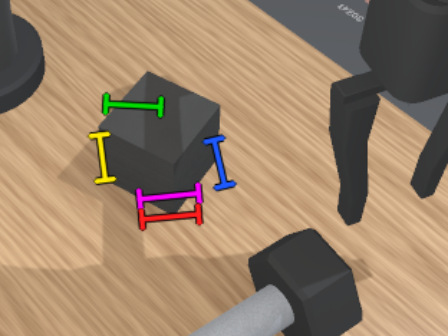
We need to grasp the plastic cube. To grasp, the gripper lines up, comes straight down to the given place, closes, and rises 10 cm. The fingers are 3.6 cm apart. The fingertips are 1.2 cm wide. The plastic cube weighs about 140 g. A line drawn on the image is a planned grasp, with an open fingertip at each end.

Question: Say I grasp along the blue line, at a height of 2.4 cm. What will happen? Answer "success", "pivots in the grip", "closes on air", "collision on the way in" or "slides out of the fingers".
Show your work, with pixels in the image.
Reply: Open fingertips: [214, 140] and [224, 185]
Way in: a finger hits the plastic cube at [205, 109].
Answer: collision on the way in
